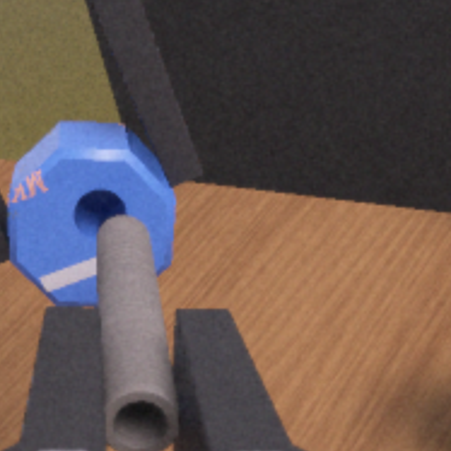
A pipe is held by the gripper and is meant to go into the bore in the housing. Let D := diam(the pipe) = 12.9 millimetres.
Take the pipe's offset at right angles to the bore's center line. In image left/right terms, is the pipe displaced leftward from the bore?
No

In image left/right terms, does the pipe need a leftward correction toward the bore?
Yes

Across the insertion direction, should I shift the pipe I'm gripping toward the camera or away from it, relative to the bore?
I should shift it toward the camera.

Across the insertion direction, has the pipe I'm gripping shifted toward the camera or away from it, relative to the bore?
It has shifted away from the camera.

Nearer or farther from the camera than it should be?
farther
